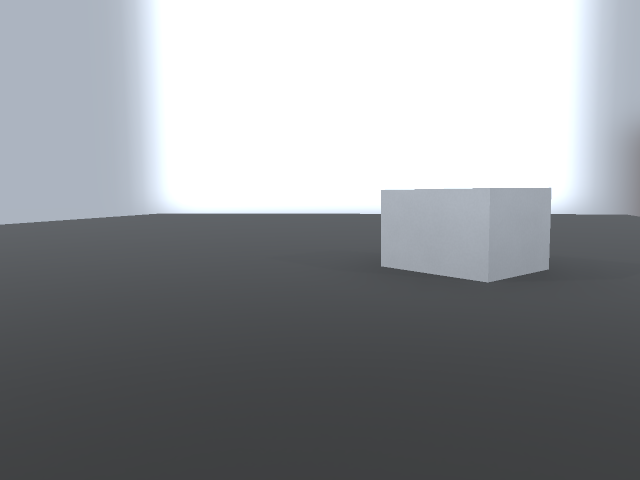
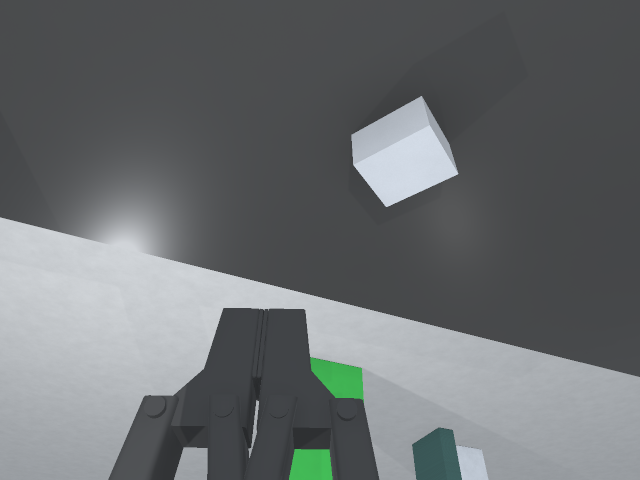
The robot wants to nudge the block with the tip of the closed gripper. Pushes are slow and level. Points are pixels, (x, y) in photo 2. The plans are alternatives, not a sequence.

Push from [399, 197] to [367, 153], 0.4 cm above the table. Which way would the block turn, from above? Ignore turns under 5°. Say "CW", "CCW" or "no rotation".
CW

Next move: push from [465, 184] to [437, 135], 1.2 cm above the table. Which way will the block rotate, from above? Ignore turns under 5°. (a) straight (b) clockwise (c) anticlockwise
c

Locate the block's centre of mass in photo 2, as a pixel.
[403, 153]

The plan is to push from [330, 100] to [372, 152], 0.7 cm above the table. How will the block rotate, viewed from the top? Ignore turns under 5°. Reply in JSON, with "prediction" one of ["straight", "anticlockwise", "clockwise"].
{"prediction": "anticlockwise"}
